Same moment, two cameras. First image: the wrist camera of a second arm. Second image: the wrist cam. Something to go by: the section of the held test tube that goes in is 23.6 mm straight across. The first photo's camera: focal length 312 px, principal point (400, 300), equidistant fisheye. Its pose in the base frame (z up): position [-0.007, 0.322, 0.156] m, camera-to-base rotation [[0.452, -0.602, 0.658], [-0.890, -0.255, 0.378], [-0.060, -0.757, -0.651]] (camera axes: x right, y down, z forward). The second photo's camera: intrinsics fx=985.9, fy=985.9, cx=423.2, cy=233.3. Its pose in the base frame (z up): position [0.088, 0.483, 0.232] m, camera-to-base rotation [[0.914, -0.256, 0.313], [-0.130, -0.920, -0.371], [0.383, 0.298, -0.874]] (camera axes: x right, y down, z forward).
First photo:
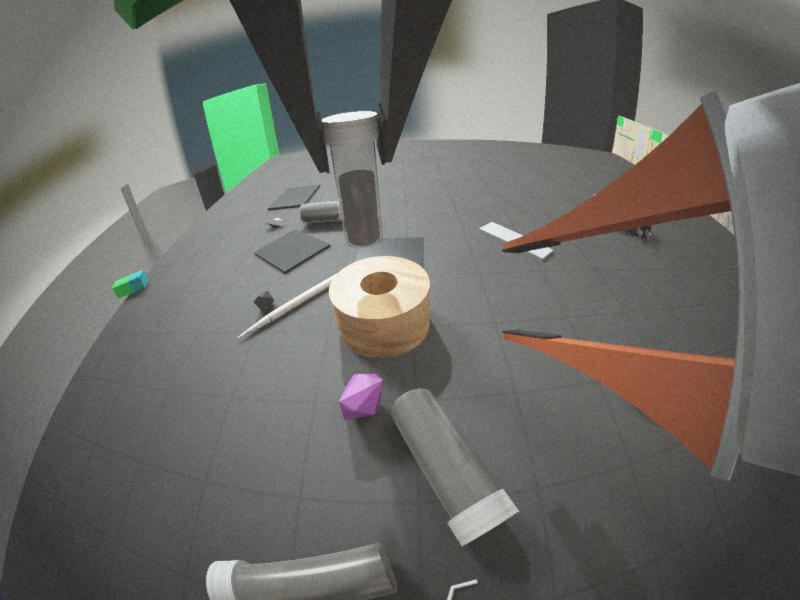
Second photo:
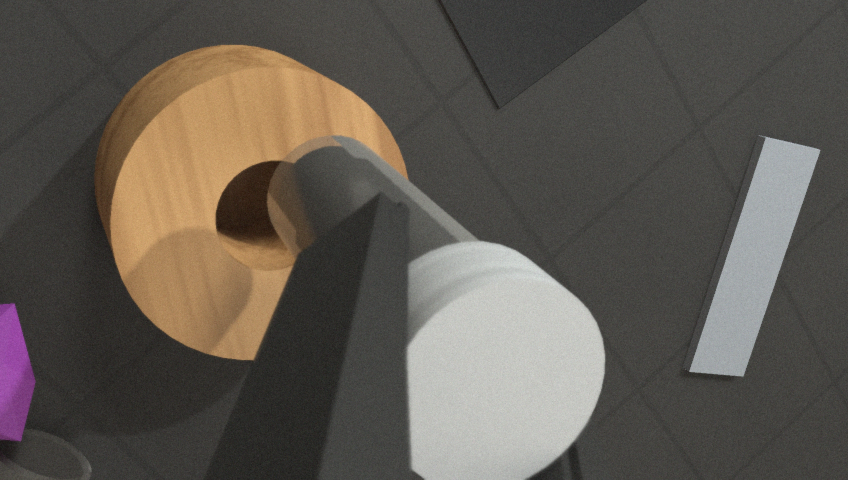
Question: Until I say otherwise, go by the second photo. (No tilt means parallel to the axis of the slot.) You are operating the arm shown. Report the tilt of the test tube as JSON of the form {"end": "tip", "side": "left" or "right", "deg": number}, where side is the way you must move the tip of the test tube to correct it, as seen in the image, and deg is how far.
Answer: {"end": "tip", "side": "left", "deg": 1.8}
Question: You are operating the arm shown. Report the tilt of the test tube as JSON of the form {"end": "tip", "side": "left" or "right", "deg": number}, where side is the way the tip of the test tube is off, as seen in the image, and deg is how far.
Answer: {"end": "tip", "side": "right", "deg": 1.8}
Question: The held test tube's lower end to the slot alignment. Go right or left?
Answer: left
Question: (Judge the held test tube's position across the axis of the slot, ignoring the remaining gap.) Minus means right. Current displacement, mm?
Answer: -4.4 mm
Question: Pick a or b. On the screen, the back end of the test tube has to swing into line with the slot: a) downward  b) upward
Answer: b
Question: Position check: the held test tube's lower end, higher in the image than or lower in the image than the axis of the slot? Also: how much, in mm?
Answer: higher, 11.6 mm
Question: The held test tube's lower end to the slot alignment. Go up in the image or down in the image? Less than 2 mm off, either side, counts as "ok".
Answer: down
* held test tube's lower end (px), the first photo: (364, 239)
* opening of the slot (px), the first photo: (378, 282)
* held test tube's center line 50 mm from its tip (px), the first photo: (354, 162)
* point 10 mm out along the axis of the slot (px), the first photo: (377, 269)
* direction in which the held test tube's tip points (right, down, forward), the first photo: [0.05, 0.73, 0.69]
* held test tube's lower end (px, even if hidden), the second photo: (328, 195)
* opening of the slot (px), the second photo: (273, 216)
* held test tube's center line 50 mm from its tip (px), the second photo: (422, 301)
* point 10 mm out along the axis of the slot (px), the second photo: (285, 230)
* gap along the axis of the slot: 26.8 mm
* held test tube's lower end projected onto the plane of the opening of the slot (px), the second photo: (290, 161)
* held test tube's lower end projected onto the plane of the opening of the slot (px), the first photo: (369, 273)
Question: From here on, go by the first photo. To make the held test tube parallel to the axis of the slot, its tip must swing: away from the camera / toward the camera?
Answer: toward
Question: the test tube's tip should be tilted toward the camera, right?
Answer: yes
